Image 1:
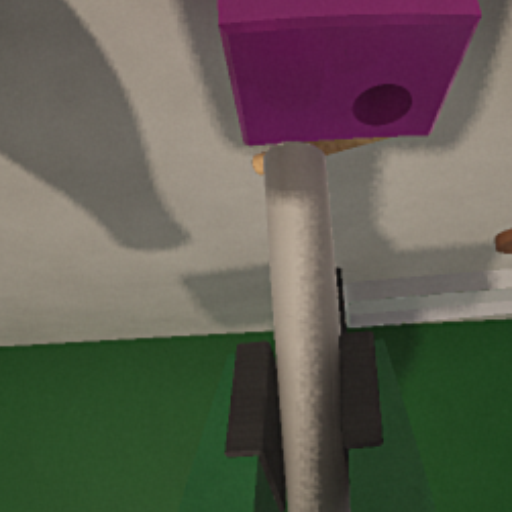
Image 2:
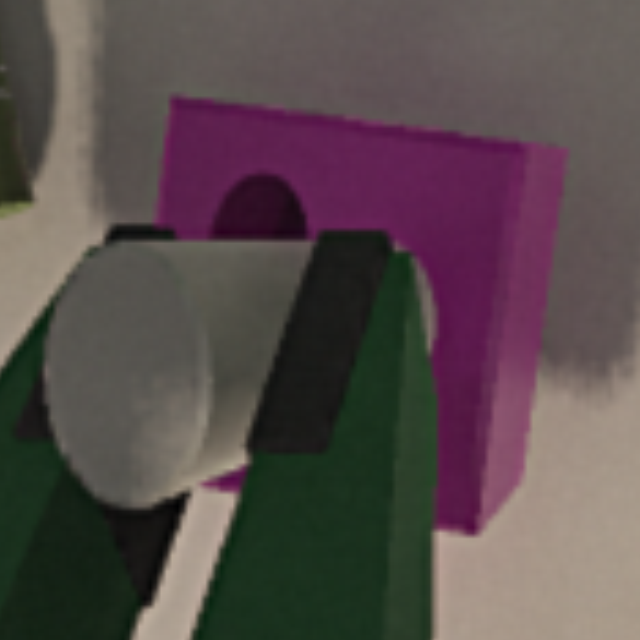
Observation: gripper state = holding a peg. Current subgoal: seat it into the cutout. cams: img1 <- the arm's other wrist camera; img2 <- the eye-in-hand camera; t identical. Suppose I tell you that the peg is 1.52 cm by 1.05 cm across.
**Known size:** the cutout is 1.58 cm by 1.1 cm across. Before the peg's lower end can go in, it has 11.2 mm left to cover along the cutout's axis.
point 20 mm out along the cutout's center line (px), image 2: [189, 260]
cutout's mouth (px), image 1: [382, 106]
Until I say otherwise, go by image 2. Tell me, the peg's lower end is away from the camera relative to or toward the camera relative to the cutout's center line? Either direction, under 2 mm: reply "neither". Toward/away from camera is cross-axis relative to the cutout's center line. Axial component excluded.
toward
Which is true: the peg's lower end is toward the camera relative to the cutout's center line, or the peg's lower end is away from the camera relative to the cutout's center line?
toward
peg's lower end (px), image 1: [294, 157]
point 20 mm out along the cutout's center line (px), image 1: [396, 206]
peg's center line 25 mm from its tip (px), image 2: [309, 336]
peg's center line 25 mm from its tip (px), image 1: [305, 303]
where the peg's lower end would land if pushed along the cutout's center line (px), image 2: [409, 310]
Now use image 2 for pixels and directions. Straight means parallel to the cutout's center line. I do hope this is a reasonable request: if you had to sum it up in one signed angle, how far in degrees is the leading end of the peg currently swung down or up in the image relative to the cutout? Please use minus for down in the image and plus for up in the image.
-2°
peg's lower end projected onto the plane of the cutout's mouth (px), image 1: [289, 100]
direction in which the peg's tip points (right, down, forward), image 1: [-0.08, -0.99, 0.08]
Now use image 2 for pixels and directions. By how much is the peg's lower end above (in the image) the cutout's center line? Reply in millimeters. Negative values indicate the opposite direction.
-10.0
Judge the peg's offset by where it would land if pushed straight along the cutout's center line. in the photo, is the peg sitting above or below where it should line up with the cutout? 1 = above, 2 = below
2
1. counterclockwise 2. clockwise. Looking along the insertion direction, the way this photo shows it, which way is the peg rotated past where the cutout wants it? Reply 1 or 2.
1
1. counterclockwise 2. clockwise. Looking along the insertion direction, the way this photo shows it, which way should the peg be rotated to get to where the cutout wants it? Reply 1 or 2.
2
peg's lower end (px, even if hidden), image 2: [382, 320]
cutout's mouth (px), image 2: [257, 248]
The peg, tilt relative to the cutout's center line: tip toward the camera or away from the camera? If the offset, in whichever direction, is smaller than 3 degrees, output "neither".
neither
